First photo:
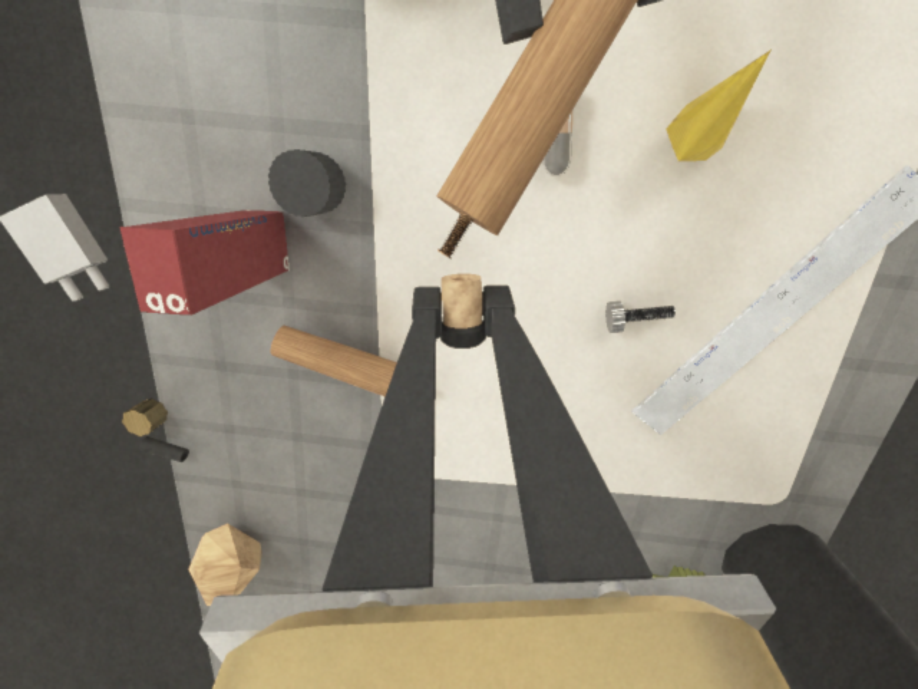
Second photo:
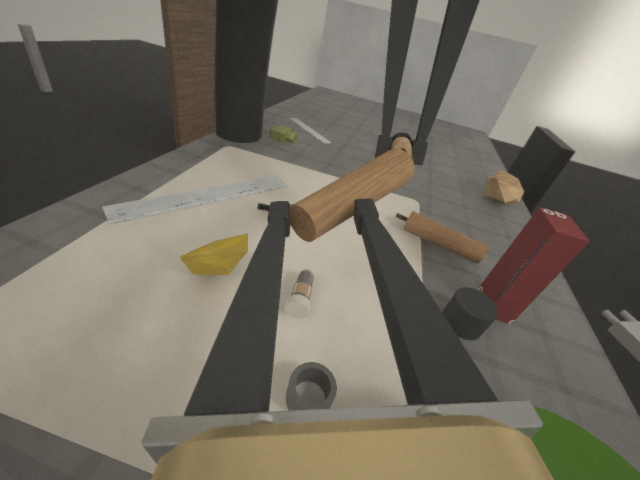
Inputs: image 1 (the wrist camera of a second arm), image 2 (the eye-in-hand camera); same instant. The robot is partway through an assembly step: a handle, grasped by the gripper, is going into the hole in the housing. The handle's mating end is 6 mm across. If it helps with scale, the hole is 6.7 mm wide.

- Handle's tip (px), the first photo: (444, 255)
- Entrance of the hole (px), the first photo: (461, 277)
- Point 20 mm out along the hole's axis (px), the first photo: (459, 218)
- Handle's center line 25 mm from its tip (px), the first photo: (483, 189)
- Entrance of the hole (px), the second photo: (401, 153)
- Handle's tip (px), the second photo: (410, 159)
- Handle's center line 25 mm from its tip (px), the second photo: (389, 171)
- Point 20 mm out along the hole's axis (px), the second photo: (403, 163)
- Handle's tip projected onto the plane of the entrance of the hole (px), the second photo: (409, 155)
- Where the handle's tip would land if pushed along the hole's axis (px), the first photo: (445, 278)
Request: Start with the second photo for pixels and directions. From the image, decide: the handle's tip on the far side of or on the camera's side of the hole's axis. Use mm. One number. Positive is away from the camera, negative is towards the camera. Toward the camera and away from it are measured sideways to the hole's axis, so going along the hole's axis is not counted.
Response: 2.6
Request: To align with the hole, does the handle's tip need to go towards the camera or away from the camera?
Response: Towards
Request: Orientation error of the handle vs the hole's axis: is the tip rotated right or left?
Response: Right
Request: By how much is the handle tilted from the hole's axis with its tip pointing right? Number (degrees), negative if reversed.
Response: 34
